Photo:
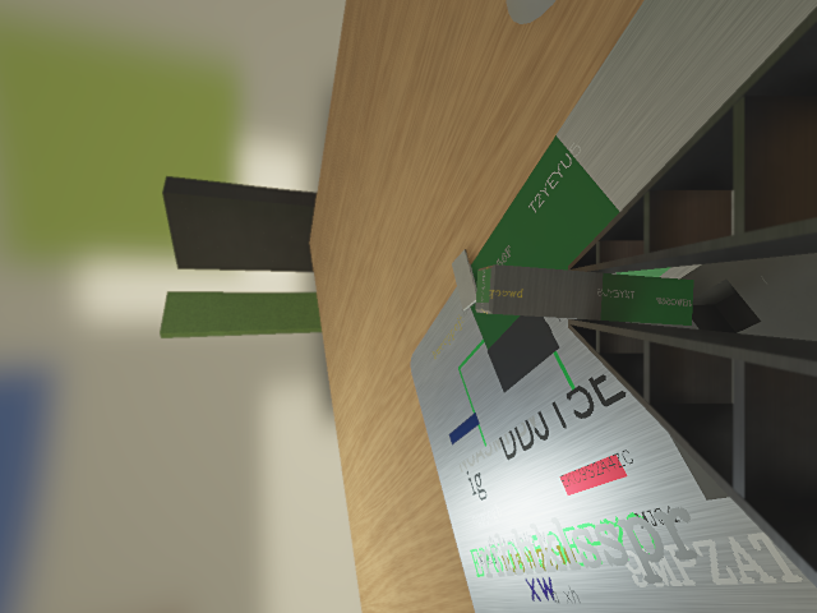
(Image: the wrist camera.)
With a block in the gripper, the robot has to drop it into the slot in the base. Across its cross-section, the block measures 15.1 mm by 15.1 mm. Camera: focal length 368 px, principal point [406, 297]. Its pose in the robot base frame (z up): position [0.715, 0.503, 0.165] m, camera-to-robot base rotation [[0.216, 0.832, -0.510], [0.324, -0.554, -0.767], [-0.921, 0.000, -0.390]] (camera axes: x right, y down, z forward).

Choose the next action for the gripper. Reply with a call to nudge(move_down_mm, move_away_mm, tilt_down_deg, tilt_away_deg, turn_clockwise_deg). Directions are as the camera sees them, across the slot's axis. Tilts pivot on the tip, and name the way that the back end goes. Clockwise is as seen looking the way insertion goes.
nudge(3.6, -9.9, 4, -16, -34)
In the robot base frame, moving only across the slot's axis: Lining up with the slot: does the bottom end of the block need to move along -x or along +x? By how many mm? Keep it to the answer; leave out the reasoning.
+x, 8 mm
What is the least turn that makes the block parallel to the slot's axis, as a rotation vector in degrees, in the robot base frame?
[-11, 12, 0]
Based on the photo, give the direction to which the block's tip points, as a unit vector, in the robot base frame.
[0.20, 0.19, -0.96]
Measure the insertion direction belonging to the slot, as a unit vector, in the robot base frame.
[0.00, 0.00, -1.00]
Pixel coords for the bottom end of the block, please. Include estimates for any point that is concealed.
[675, 302]
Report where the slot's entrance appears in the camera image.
[718, 312]
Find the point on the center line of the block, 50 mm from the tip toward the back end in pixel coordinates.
[540, 293]
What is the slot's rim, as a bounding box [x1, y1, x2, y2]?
[681, 278, 761, 345]
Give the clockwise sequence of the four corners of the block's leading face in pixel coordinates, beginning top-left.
[661, 284], [693, 283], [691, 322], [659, 320]
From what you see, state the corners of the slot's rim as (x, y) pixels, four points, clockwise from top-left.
[681, 305], [726, 278], [761, 321], [710, 345]
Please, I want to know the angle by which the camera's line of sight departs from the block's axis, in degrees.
47 deg
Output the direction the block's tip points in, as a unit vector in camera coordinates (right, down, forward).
[0.99, 0.06, 0.12]
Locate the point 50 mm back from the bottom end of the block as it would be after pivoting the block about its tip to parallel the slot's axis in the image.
[568, 303]
